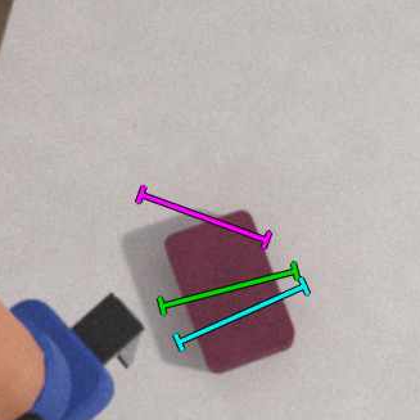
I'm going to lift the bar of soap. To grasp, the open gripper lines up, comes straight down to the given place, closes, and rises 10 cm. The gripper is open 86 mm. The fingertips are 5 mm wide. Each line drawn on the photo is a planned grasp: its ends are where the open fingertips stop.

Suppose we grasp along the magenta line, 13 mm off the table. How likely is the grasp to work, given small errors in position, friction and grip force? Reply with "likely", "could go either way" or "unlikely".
unlikely
